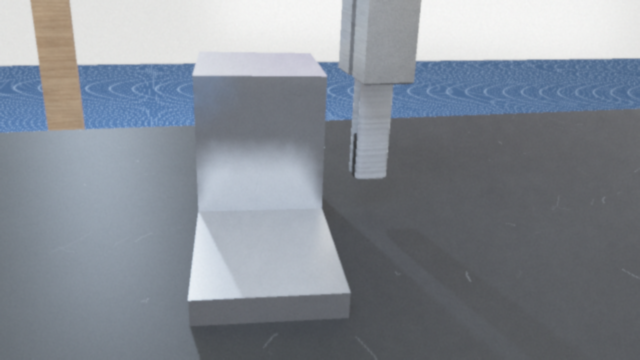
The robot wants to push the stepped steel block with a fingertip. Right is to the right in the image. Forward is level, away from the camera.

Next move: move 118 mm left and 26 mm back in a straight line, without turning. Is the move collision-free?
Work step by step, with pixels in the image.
Path of the gripper's tip: [367, 174] to [103, 187]
Height above the table: 16 mm to 16 mm
After 12 mm, a finger hits the stepped steel block at [314, 58].
Answer: No
